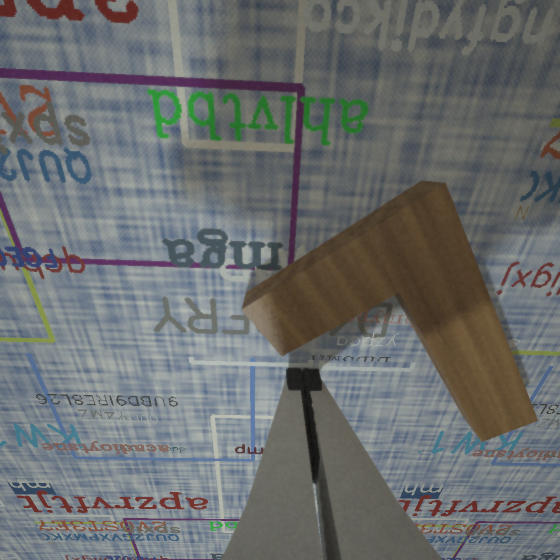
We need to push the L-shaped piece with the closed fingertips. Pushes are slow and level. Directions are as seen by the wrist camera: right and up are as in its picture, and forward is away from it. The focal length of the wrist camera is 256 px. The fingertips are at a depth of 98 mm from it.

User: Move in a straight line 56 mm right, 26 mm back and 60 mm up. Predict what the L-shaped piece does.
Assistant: It slides, and turns clockwise by about 40° (seen from above).

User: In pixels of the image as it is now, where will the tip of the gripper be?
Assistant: (509, 199)
